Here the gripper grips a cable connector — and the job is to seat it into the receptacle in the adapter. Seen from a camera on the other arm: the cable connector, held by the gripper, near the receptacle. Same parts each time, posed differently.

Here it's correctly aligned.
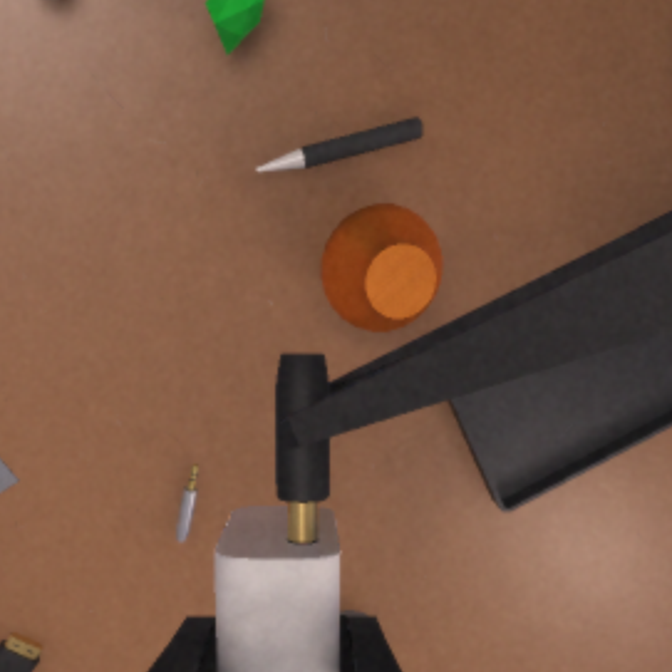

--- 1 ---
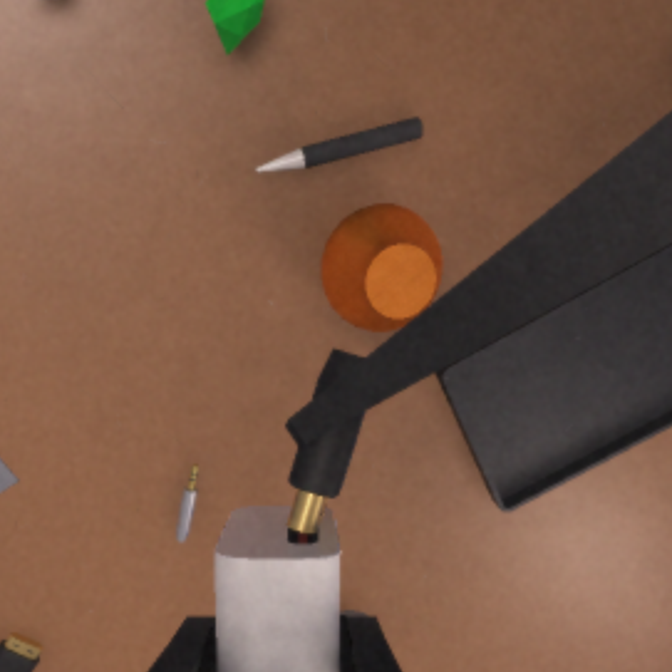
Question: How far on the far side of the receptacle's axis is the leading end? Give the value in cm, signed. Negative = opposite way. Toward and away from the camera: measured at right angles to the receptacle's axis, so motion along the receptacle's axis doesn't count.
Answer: 0.22
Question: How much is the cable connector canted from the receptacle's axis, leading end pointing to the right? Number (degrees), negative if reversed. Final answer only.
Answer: -16
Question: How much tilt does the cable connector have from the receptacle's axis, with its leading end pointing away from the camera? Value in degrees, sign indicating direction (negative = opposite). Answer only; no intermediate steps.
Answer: -1
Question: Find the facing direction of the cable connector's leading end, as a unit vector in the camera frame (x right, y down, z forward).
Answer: [-0.28, 0.94, 0.20]

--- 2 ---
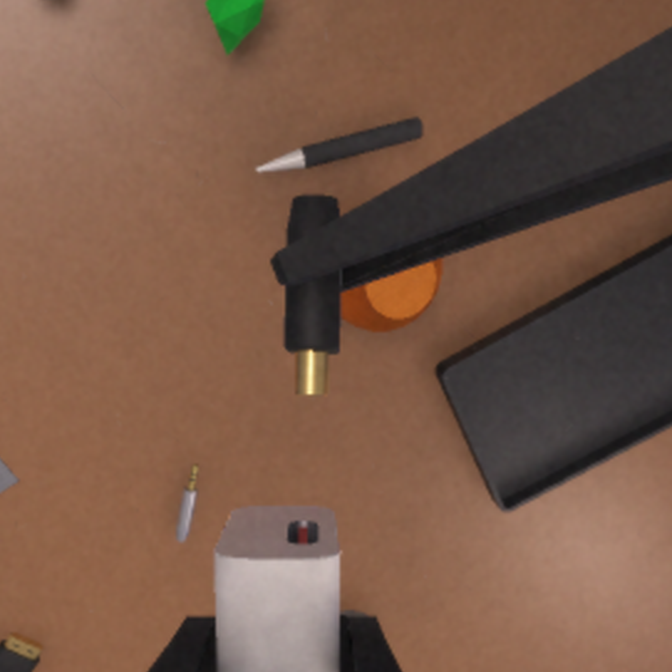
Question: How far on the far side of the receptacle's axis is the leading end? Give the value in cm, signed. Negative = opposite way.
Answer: 0.16
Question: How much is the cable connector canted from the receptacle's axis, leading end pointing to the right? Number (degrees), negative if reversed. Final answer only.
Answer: -1
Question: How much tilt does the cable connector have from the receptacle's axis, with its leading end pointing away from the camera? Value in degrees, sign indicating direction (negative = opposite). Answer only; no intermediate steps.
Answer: -3
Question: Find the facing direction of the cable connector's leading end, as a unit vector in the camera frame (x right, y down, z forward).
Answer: [-0.02, 0.99, 0.17]

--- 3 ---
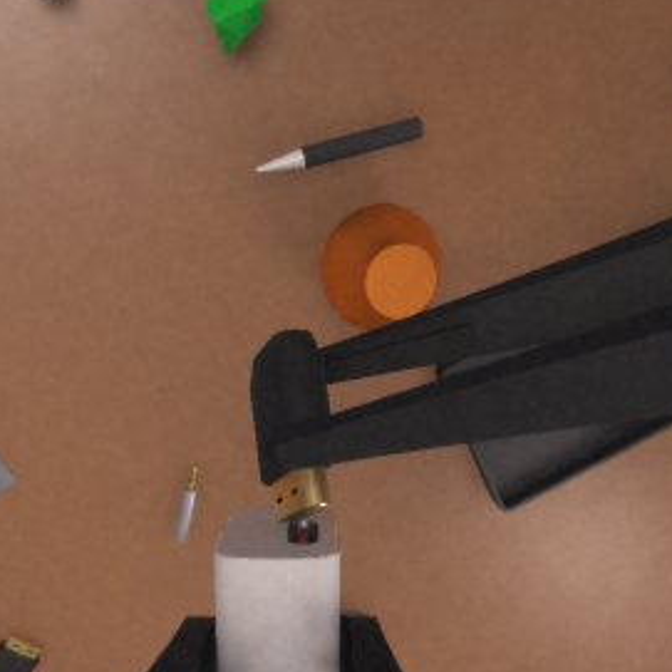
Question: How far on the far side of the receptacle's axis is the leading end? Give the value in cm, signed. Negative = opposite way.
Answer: 0.00
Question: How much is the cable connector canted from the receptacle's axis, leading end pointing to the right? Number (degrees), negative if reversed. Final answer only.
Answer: 7
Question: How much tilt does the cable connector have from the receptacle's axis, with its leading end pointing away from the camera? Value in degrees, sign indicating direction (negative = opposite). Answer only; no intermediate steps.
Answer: -20
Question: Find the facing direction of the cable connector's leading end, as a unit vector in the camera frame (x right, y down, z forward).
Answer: [0.13, 0.98, -0.13]

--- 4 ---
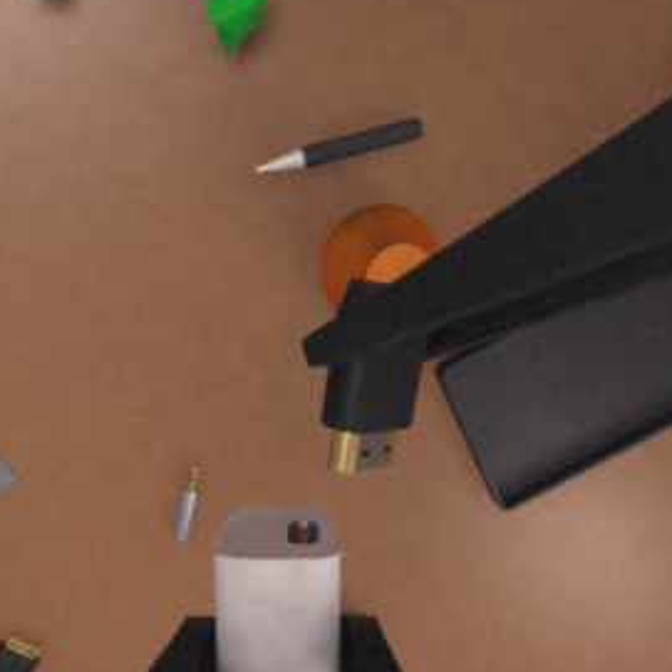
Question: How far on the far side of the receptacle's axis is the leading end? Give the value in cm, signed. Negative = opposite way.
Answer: 0.05
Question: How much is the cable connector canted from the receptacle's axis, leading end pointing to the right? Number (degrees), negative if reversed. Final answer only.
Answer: -8
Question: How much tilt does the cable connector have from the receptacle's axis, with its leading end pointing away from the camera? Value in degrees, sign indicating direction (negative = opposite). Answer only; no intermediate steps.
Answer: 4
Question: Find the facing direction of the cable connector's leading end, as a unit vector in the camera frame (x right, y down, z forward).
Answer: [-0.14, 0.95, 0.29]

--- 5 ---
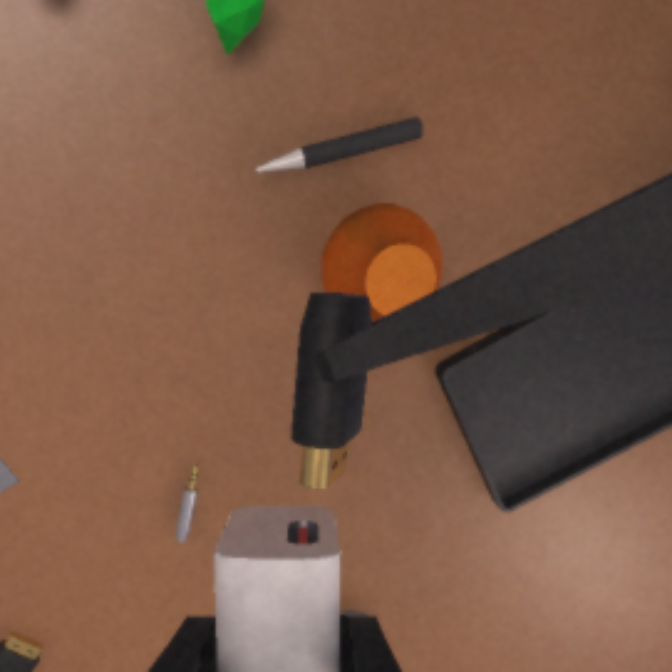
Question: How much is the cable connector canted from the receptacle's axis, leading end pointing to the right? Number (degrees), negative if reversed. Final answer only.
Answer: -5
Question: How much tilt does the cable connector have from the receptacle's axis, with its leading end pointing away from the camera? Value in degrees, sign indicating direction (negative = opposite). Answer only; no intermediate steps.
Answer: 5
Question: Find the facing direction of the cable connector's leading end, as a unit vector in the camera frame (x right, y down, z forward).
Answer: [-0.09, 0.95, 0.31]

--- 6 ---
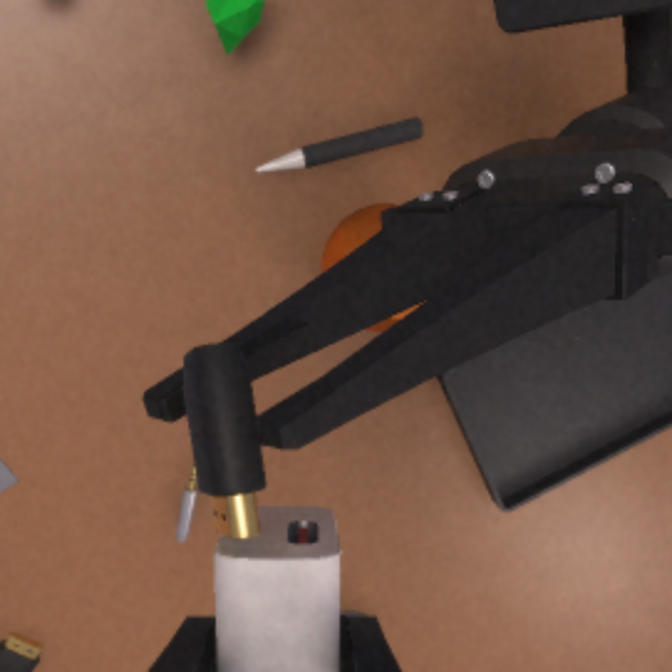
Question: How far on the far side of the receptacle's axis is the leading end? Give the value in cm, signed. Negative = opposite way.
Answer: -0.61
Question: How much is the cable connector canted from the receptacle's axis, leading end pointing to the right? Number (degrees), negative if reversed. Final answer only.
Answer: 8
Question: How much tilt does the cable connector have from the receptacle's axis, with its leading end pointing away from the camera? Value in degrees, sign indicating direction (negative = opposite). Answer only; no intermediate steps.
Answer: -6
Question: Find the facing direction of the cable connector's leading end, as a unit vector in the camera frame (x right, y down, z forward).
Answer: [0.14, 0.98, 0.13]

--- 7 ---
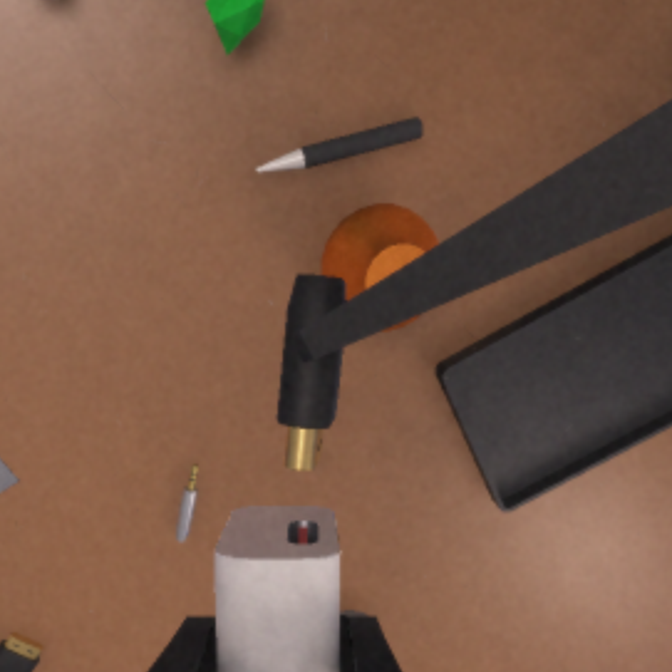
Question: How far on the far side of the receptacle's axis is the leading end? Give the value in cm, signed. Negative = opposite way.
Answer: 0.00
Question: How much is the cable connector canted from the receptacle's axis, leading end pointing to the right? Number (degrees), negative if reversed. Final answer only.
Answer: -6
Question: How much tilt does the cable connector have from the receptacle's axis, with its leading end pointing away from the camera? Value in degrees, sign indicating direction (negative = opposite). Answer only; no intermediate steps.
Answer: 1
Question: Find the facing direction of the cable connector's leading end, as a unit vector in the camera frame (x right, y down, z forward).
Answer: [-0.10, 0.96, 0.25]
